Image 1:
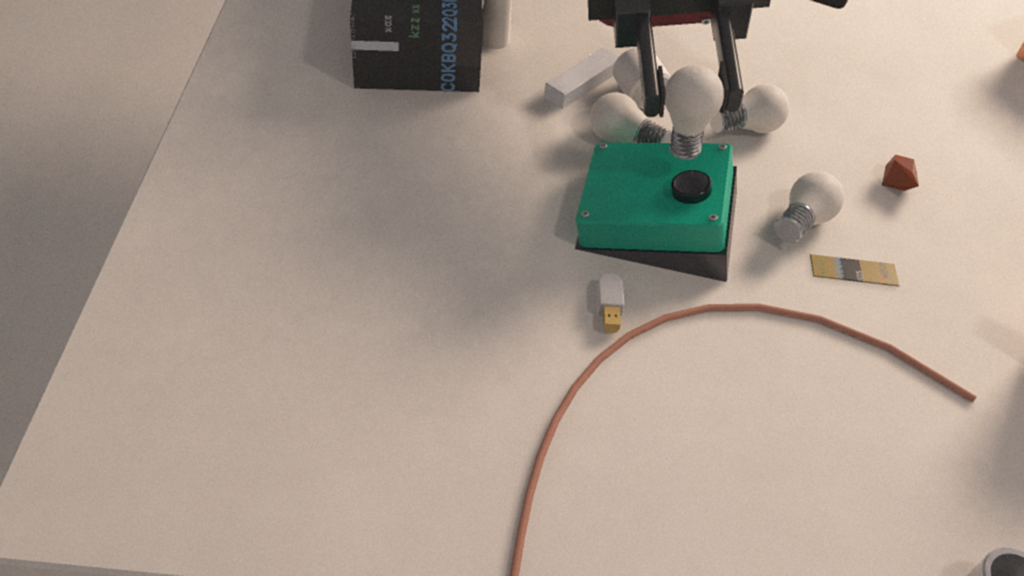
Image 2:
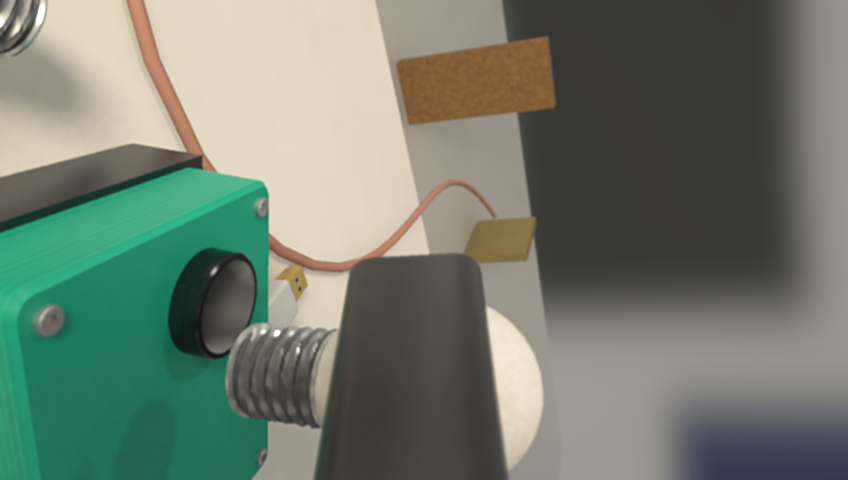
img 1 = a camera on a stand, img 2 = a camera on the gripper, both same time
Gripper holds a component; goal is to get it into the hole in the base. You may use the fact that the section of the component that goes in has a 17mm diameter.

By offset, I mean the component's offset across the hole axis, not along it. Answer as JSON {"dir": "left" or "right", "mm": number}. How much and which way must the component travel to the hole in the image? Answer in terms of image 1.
{"dir": "right", "mm": 2.3}
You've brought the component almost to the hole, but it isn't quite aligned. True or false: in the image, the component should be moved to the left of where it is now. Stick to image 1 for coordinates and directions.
False
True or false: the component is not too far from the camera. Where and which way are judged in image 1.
False
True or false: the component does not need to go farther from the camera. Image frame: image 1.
True
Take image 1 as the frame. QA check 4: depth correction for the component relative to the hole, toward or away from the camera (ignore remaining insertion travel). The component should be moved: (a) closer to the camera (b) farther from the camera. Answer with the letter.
a
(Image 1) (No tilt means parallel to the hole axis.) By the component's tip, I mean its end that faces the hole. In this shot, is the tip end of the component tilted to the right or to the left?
It's tilted to the left.
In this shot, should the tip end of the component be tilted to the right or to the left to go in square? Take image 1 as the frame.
It should be tilted to the right.
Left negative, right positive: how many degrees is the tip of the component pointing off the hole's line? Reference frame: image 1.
-9°
